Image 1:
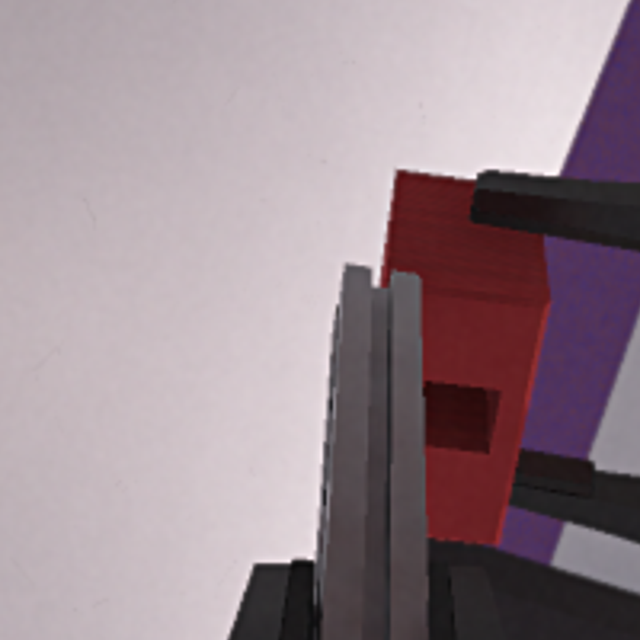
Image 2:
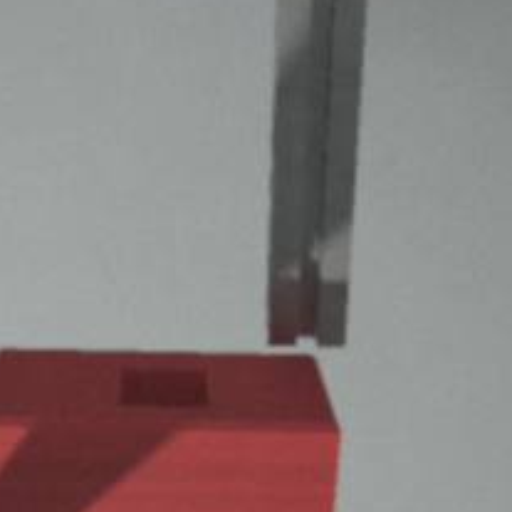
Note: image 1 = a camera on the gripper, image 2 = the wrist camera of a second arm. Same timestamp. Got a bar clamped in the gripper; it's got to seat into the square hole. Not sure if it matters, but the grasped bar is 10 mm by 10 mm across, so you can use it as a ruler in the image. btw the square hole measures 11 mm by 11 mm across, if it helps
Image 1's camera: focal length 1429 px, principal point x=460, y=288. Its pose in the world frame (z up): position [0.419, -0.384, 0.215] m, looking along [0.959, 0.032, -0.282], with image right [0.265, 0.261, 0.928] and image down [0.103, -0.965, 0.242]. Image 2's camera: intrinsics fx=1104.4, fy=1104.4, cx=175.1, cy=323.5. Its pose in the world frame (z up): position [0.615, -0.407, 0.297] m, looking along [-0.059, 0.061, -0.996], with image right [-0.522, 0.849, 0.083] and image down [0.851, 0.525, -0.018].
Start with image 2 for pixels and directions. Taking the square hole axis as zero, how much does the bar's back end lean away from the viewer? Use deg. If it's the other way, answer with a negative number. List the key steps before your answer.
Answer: If it were straight, the bar would be seen about 69° from end-on
It's seen about 67° from end-on
Its back end leans 69 - 67 = 2° toward the viewer, so its tip points away from the viewer
So: -2
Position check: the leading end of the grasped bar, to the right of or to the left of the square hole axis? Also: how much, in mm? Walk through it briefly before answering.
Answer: Tip at x=304, y=331, square hole at x=165, y=387
Gap along the axis ≈ 2.4 mm
Pushed straight in, it lands at x=303, y=348
Its miss has a component of 135.6 px to the right
Scale that way ≈ 7.82 px/mm
Offset = 135.6 / 7.82 = 17.3 mm
So: right, 17.3 mm
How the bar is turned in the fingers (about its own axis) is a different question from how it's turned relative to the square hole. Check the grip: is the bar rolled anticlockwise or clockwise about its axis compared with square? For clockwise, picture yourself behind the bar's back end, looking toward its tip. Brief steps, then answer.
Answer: Across its tip, its midline runs from x=266, y=330 to x=341, y=332
Square in the fingers, that would run from x=267, y=333 to x=340, y=329
So it's rolled about 9° clockwise
So: clockwise
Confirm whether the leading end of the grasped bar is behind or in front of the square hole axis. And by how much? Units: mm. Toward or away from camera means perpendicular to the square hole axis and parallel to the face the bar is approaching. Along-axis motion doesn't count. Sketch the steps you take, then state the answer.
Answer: Image 2: tip at x=304, y=331, square hole at x=165, y=387
Image 1: tip at x=375, y=300, square hole at x=457, y=417
Let g be the gap along the axis, d the offset away from image 2's camera, and s the offset to the right in image 2
s ≈ 17.4 mm
In image 2 it looks 7.9 mm out along the axis: 0.91 g + 0.4 d - 0.03 s = 7.9
In image 1 it looks -10.8 mm across the axis (right is positive): -0.97 d + 0.23 s = -10.8
Solving: g = 2.5 mm, d = 15.3 mm
So: behind, 15.3 mm
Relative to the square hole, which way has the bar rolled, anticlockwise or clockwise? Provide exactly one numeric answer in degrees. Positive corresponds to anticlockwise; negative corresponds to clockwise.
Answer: -3
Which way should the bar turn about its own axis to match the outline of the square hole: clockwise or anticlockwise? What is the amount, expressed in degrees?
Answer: anticlockwise, 3°
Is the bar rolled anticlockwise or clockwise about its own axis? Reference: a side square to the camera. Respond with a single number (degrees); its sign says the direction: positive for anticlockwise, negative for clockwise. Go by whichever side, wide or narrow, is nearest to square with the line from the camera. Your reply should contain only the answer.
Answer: +4
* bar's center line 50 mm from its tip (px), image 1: x=369, y=551
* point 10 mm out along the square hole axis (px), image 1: x=457, y=459
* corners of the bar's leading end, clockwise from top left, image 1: x=345, y=262, x=419, y=275, x=405, y=337, x=332, y=326
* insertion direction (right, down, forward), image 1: [-0.01, -0.48, 0.88]
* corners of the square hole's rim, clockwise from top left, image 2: x=121, y=369, x=208, y=370, x=211, y=407, x=118, y=405
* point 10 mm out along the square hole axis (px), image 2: x=166, y=310
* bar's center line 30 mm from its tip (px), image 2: x=314, y=106
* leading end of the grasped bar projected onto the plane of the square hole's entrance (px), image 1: x=376, y=292
